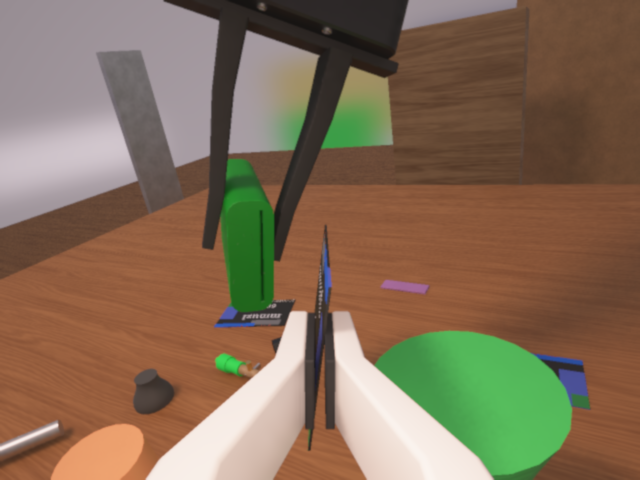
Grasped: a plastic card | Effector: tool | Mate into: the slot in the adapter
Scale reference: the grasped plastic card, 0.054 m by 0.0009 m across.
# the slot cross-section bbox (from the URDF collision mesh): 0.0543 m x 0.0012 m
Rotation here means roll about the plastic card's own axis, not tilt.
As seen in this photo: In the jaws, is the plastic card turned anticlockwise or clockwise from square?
Clockwise
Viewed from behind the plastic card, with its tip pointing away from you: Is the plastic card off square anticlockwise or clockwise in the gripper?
Clockwise
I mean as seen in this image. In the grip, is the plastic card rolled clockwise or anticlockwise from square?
Clockwise
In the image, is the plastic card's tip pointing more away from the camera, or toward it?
Away
